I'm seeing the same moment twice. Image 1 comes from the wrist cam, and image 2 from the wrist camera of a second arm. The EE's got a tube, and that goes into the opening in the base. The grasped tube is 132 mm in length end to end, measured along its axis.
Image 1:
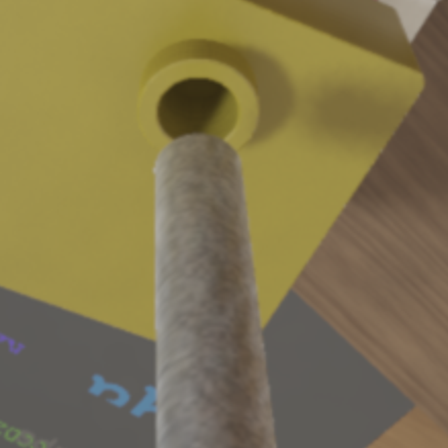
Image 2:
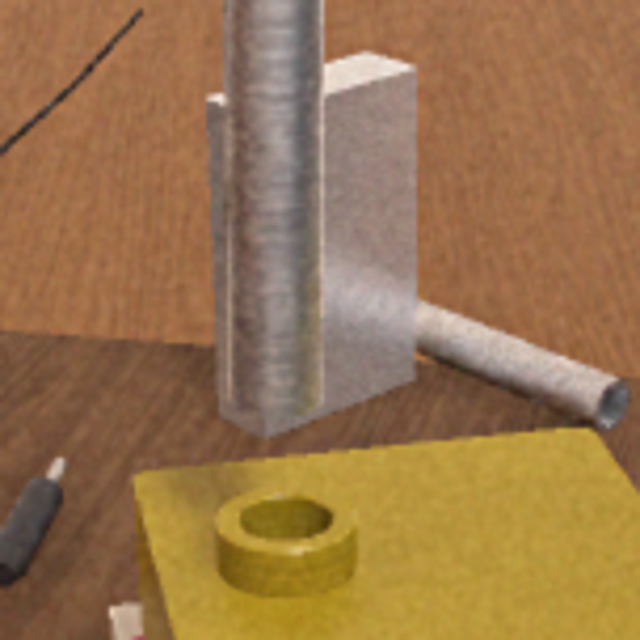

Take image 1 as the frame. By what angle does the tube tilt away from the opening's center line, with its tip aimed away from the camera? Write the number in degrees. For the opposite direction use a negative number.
-3

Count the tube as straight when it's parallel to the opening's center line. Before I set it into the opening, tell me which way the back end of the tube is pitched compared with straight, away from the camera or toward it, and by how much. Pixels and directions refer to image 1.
Away from the camera by 3°

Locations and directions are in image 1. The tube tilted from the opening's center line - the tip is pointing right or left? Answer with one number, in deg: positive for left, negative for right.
2

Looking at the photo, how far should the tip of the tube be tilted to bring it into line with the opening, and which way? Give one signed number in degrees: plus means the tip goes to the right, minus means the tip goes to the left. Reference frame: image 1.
2°

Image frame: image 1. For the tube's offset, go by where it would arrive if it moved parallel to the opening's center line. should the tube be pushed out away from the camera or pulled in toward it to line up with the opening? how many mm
pushed out away from the camera, 1.4 mm

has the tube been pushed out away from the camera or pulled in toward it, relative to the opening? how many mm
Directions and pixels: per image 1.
pulled in toward the camera, 1.4 mm
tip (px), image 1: (198, 169)
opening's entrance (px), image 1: (198, 114)
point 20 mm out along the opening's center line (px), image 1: (198, 174)
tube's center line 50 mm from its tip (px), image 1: (213, 401)
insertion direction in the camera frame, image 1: [0.06, -0.52, 0.85]
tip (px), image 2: (275, 399)
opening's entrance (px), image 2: (285, 516)
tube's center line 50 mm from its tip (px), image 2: (274, 73)
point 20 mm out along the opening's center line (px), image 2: (282, 401)
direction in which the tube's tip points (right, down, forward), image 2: [0.02, 0.90, 0.43]
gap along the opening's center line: 20.7 mm
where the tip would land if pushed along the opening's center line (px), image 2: (278, 519)
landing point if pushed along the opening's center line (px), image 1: (197, 107)

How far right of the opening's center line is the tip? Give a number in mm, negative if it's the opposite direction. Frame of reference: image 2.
-1.1

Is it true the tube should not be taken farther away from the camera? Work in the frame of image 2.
No

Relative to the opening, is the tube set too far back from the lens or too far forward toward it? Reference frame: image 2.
Too far forward toward the lens, 0.9 mm.
